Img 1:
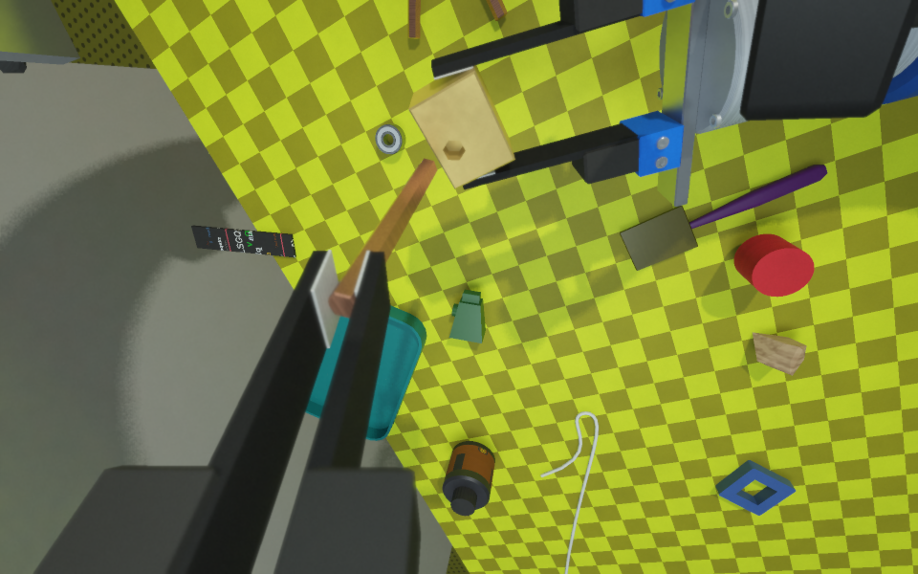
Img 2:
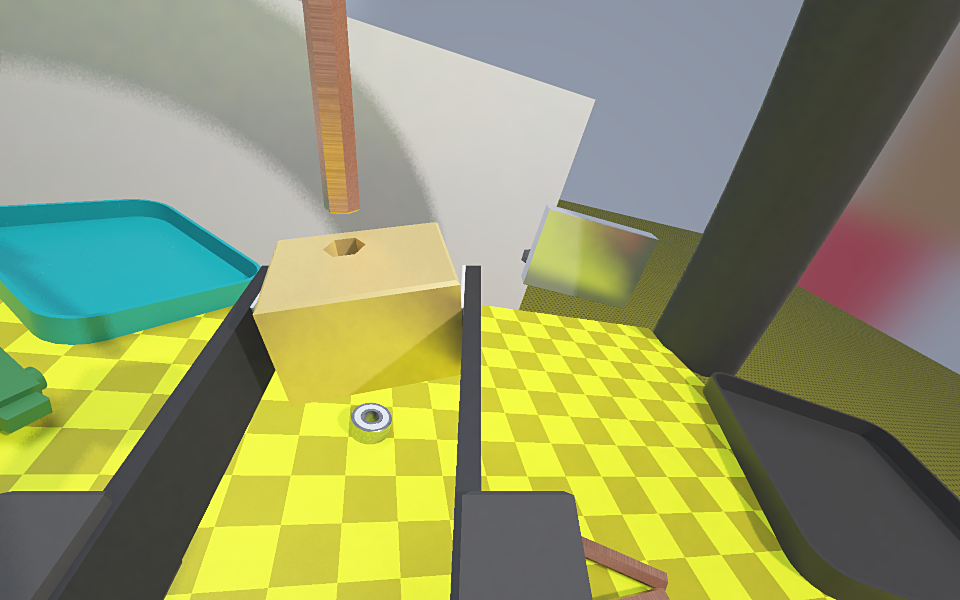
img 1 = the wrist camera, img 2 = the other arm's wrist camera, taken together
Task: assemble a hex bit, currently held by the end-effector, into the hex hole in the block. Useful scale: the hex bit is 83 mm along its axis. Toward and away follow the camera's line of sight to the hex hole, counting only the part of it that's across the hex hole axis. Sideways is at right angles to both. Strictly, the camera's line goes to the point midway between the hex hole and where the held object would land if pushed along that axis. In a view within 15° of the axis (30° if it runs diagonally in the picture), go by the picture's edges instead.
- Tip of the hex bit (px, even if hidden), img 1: [428, 167]
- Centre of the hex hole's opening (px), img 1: [454, 150]
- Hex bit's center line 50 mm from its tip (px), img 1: [388, 232]
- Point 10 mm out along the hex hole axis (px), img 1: [453, 160]
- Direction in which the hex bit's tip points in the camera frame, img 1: [0.17, -0.60, 0.78]
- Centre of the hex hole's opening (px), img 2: [344, 246]
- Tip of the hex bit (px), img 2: [342, 210]
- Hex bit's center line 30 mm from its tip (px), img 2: [328, 55]
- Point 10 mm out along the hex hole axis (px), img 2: [333, 201]
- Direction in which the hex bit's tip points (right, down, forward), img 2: [-0.06, 0.89, 0.45]
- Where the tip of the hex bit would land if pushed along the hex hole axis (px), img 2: [345, 224]
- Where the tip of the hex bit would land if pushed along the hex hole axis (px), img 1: [428, 164]
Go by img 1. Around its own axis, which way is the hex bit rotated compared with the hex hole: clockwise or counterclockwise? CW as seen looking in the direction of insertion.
Clockwise
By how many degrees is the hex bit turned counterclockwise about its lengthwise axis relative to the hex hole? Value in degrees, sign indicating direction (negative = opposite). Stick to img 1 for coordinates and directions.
-8
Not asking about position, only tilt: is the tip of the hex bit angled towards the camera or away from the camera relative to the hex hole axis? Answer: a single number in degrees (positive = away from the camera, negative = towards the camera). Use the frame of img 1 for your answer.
1
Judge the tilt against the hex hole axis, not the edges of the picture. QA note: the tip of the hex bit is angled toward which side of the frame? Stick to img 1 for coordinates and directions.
Right
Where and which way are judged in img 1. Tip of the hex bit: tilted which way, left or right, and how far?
10° to the right
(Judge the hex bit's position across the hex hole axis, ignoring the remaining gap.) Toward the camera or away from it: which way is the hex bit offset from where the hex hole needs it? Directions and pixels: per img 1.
Away
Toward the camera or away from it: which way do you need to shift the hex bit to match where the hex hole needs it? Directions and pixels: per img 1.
Toward
